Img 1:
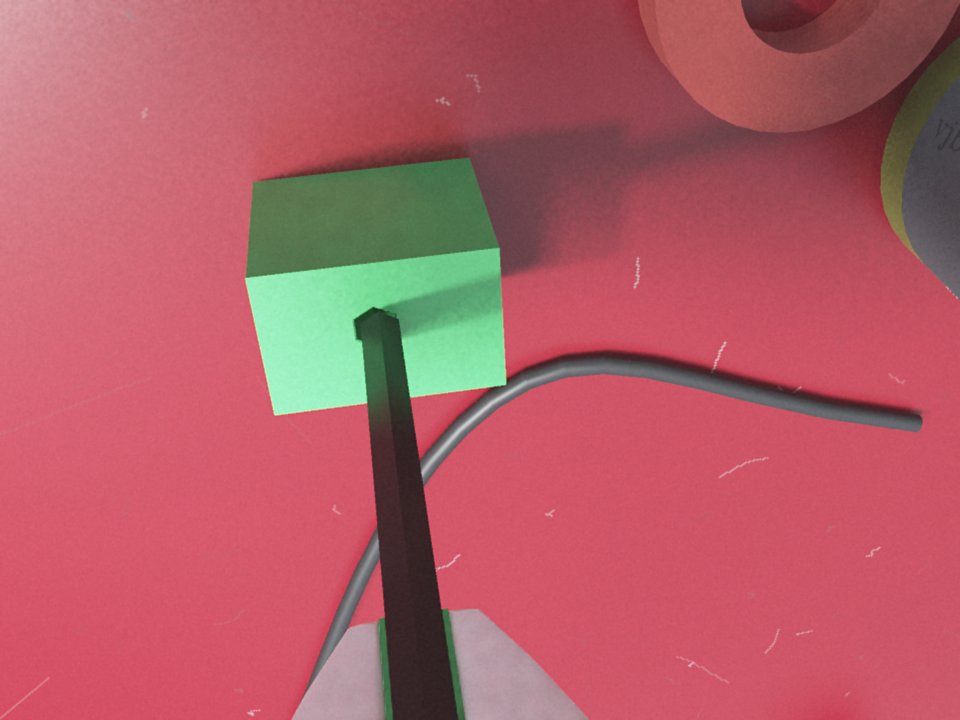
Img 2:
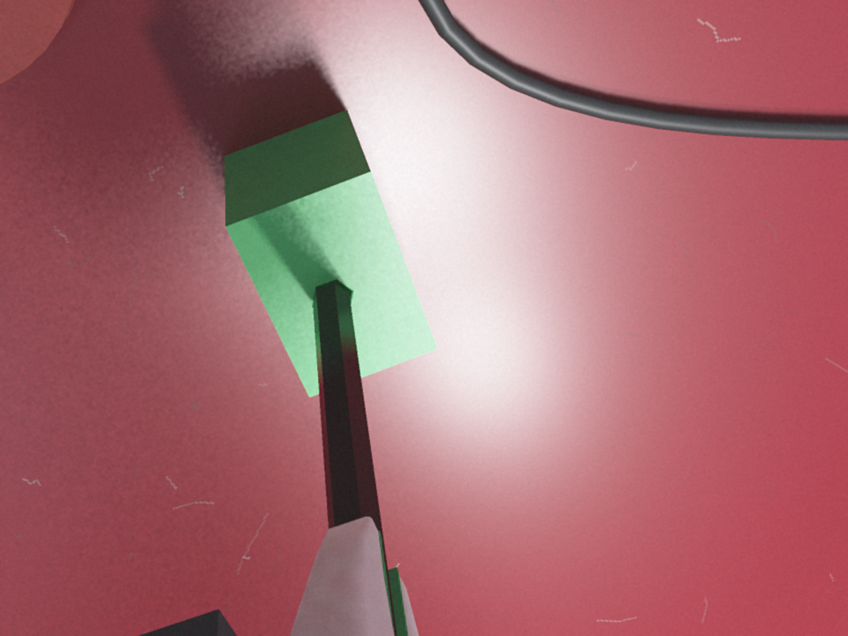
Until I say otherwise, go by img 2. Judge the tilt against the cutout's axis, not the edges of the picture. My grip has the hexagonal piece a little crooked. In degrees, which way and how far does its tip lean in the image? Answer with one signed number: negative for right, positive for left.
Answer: -3°
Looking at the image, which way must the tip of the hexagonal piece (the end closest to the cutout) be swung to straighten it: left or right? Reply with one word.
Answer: left
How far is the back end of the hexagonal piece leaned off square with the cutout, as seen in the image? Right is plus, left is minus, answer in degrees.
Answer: -3°
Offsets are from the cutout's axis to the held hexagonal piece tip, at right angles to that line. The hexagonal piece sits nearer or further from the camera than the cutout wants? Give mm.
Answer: Nearer, 0.7 mm.
